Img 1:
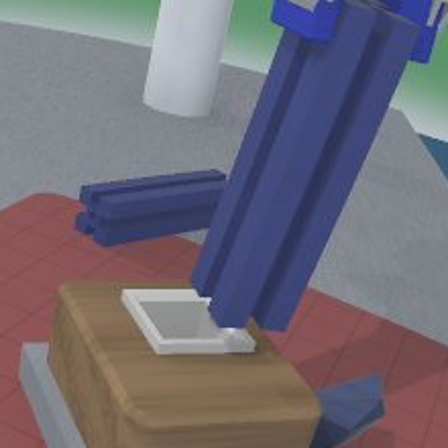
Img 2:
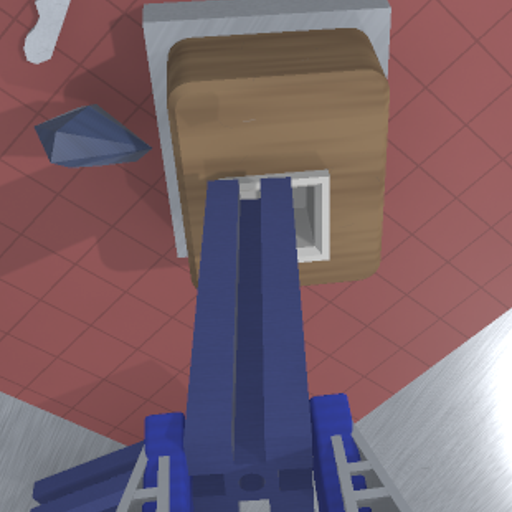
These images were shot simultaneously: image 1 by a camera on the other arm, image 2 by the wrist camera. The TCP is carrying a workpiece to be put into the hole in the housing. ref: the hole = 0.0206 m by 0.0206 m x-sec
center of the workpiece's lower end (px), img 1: (236,305)
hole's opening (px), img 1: (188,314)
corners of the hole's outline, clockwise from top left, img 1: (140,295), (206,296), (237,334), (167,335)
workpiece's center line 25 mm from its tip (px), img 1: (271,223)
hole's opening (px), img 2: (277,224)
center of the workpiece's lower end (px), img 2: (252,214)
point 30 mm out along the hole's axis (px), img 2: (289,301)
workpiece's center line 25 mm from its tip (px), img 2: (252,272)
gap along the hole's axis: 9.6 mm
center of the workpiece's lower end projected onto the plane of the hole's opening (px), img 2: (249,191)
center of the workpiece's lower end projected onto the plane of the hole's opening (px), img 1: (227,337)

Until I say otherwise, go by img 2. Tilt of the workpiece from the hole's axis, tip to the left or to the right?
right

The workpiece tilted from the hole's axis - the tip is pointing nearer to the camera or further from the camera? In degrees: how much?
6.2° further

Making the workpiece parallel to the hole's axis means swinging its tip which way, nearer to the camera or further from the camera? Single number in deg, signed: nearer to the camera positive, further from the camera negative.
6.2

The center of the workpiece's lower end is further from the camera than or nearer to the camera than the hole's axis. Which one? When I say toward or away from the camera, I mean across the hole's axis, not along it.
nearer

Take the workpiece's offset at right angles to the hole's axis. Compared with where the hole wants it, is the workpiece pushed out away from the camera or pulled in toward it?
Pulled in
